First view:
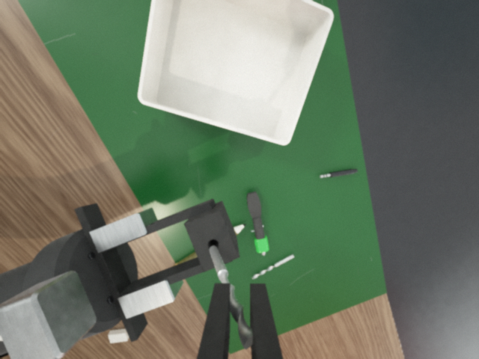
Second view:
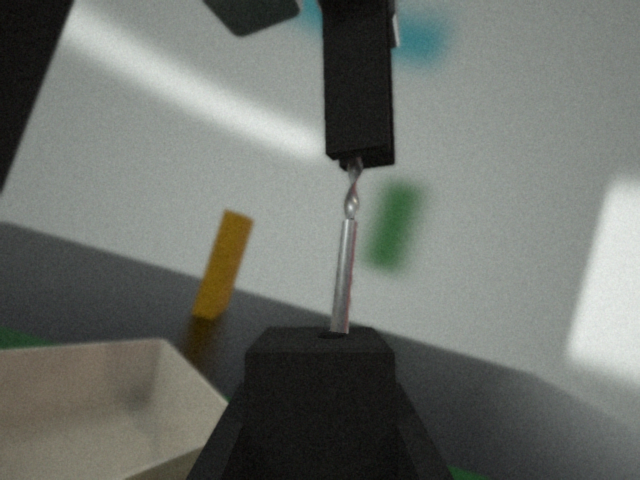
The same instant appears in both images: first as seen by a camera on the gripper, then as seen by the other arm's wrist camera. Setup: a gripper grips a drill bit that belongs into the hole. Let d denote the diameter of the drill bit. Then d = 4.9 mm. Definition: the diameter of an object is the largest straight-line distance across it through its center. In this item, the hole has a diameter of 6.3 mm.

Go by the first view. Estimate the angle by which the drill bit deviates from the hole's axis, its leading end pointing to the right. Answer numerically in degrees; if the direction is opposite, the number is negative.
-13.0
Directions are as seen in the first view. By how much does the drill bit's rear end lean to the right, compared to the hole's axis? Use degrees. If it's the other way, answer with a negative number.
13.0
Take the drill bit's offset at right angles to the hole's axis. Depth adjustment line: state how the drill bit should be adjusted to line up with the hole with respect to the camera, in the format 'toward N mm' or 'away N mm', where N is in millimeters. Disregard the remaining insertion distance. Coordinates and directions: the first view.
toward 3 mm
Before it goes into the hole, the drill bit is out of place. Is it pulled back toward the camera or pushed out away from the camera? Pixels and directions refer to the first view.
Pushed out
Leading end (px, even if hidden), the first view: x=213, y=249
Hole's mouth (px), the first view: x=213, y=244
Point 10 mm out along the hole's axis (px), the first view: x=212, y=250
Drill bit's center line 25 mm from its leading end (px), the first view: x=220, y=268
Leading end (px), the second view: x=338, y=334
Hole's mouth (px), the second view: x=329, y=335
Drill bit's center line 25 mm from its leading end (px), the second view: x=348, y=241
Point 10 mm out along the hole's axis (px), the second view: x=329, y=296
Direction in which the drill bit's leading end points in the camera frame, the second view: [-0.13, 0.95, -0.29]
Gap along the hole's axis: 1 mm
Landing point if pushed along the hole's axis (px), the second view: x=338, y=336
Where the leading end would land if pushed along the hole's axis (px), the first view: x=213, y=249
